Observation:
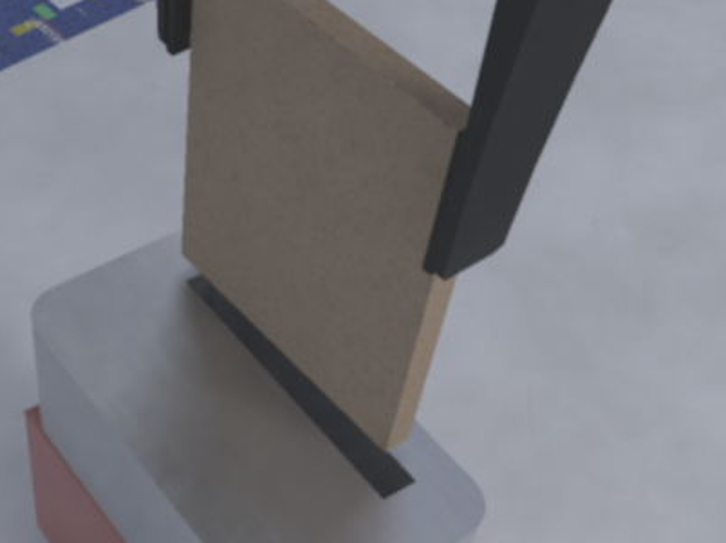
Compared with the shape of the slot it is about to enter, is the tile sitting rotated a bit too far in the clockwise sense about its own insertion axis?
No
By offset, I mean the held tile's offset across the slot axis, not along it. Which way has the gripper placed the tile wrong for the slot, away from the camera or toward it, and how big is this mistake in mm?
Away from the camera, 5.3 mm.
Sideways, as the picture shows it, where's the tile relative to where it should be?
Too far left
